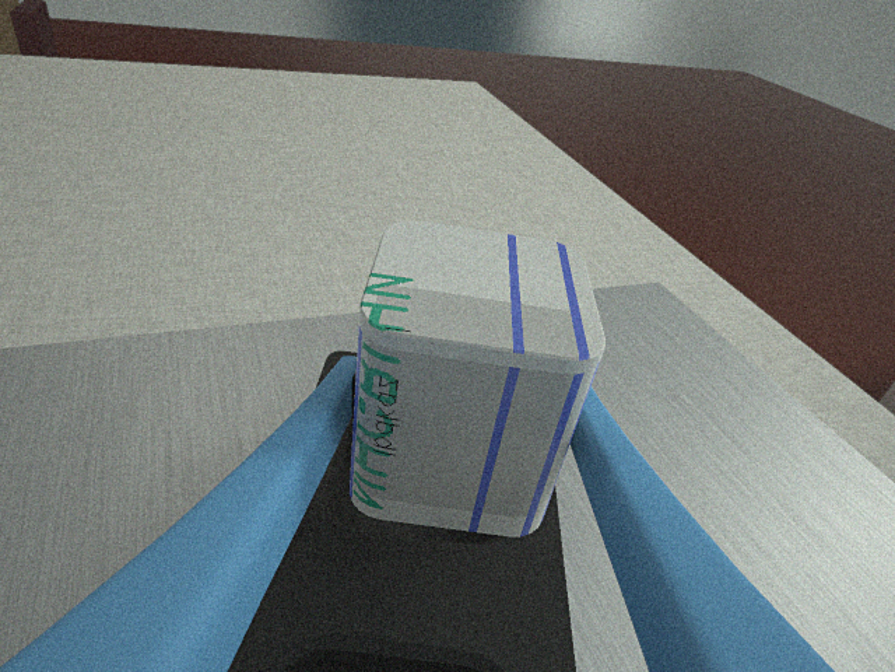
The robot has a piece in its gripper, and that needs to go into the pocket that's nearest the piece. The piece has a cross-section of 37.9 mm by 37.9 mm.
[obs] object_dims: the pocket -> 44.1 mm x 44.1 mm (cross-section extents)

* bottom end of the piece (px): (450, 453)
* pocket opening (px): (423, 458)
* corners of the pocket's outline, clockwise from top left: (353, 389), (506, 410), (511, 544), (316, 518)
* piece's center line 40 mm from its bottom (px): (481, 292)
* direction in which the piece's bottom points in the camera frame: [-0.13, 0.80, 0.58]
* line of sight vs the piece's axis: 43 degrees
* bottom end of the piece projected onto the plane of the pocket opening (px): (437, 517)
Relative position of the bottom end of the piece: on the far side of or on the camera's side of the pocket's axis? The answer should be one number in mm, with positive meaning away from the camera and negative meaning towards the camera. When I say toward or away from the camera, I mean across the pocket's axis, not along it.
-17.1
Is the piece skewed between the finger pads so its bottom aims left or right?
left
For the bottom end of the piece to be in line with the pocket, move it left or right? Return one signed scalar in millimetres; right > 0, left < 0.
-5.9
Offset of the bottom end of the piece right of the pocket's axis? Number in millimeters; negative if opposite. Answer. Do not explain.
+5.9
